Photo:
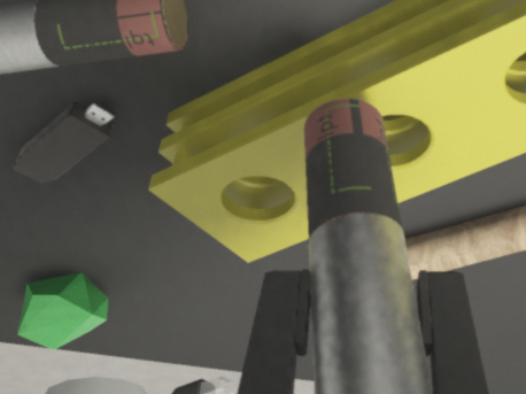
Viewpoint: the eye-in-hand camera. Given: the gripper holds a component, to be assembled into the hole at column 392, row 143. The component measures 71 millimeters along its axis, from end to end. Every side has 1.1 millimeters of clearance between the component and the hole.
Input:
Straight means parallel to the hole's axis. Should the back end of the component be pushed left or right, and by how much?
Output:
Left, 2°
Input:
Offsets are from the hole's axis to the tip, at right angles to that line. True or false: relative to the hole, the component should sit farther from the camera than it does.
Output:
True
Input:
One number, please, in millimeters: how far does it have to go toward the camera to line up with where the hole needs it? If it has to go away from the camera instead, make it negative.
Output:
-18.3 mm
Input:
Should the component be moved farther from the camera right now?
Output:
Yes
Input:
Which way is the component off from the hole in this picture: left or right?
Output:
left
